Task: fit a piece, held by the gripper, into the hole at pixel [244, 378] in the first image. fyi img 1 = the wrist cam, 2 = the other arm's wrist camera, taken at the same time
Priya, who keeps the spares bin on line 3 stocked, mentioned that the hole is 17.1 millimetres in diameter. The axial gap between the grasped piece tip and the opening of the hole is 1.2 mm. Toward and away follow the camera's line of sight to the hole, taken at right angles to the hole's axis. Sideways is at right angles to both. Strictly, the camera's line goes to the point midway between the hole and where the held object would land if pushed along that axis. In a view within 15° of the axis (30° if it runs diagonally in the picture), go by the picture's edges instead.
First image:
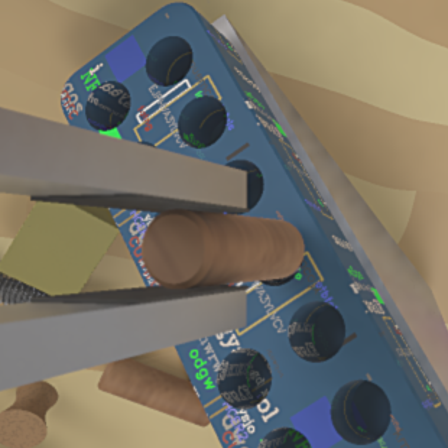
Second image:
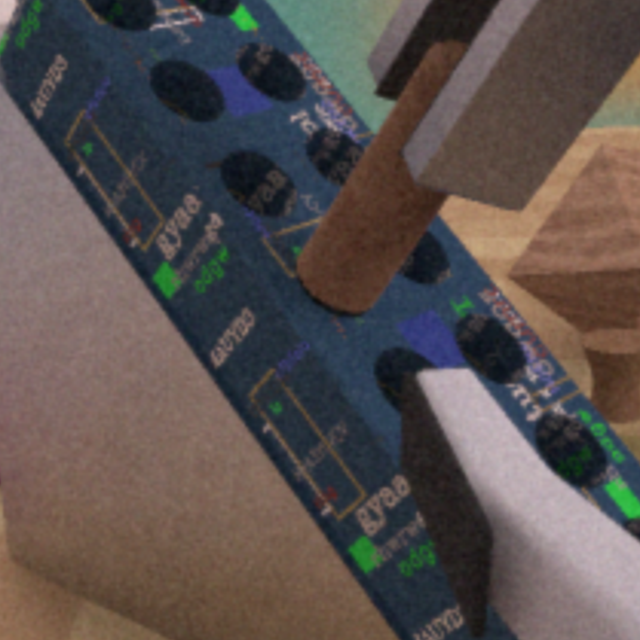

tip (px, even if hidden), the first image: [278, 249]
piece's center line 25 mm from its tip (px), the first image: [235, 249]
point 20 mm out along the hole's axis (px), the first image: [205, 382]
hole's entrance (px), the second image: [341, 159]
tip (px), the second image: [333, 284]
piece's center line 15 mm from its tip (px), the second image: [371, 226]
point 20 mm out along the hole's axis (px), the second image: [393, 92]
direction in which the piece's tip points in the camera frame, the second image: [-0.38, 0.66, 0.64]
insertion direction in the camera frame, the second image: [-0.41, 0.54, 0.73]
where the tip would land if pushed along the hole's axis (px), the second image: [329, 288]
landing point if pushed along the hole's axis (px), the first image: [280, 249]

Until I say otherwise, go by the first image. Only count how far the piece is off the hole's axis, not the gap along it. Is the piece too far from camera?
No

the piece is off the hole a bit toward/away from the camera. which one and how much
toward, 5.7 mm

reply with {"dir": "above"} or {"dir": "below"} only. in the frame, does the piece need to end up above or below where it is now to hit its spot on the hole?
{"dir": "below"}

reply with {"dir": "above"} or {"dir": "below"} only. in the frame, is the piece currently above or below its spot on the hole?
{"dir": "above"}

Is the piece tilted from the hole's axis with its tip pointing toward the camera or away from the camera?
away
